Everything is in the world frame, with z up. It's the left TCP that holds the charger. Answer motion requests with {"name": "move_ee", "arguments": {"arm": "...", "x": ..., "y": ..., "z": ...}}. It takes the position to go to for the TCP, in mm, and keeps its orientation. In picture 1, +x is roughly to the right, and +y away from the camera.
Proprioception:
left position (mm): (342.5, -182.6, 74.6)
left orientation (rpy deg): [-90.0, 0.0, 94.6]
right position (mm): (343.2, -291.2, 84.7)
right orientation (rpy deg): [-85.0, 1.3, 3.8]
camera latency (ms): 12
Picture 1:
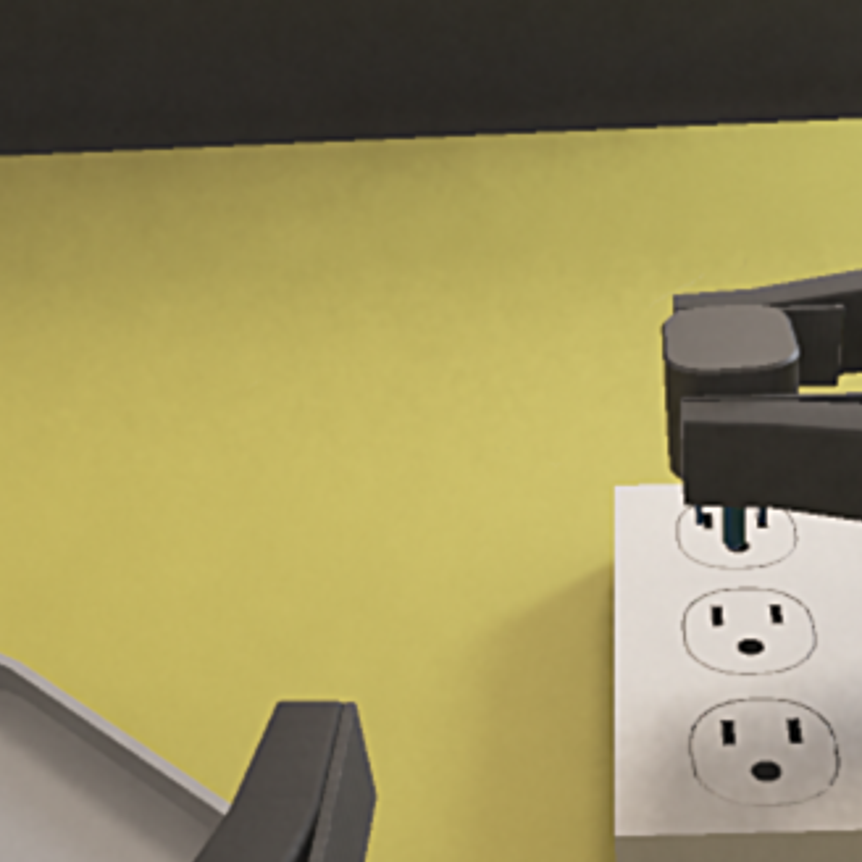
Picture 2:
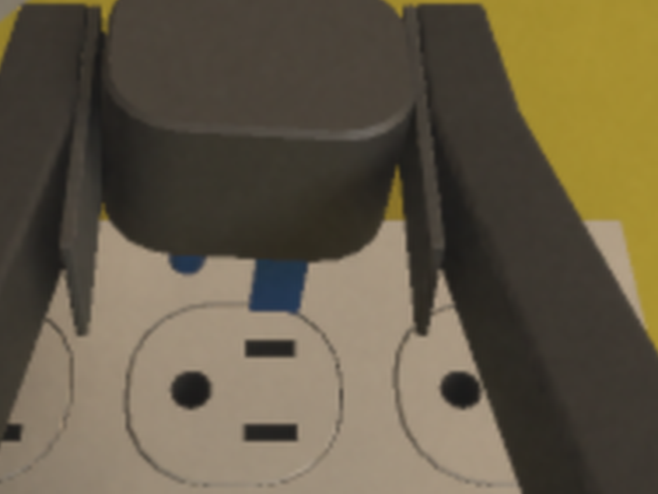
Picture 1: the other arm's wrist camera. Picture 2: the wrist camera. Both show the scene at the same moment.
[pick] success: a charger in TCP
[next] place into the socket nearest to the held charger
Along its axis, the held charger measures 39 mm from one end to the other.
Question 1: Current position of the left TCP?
(342.5, -182.6, 74.6)
